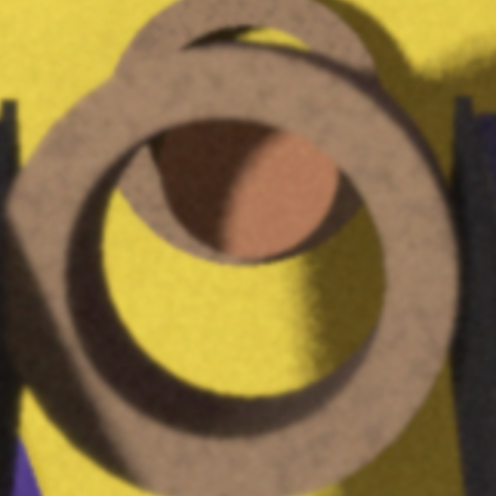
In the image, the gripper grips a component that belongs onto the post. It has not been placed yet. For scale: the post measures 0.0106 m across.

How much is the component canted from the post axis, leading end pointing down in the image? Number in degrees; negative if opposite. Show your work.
Leading end at (249, 249)
10 mm back along its center line: (229, 272)
If it were straight, that would be at (250, 270)
The difference has a component of 1.9 px down in the image
At about 20.34 px/mm, that's 1.9 / 20.34 = 0.1 mm
Its rear end leans asin(0.1 / 10) = 1° that way, so its leading end points up in the image
So: -1
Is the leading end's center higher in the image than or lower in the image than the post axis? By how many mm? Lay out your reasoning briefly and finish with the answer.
Leading end at (249, 249), post at (248, 168)
Gap along the axis ≈ 14.2 mm
Pushed straight on, it lands at (247, 223)
Its miss has a component of 55.1 px down in the image
Scale that way ≈ 16.95 px/mm
Offset = 55.1 / 16.95 = 3.3 mm
So: 3.3 mm lower
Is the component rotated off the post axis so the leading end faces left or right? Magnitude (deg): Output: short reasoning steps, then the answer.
Leading end at (249, 249)
10 mm back along its center line: (229, 272)
If it were straight, that would be at (250, 270)
The difference has a component of 21.0 px left
At about 20.4 px/mm, that's 21.0 / 20.4 = 1.0 mm
Its rear end leans asin(1.0 / 10) = 6° that way, so its leading end points right
So: 6° right
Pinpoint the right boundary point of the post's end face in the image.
(337, 168)
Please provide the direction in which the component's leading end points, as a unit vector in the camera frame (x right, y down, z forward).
[0.12, -0.04, 0.99]
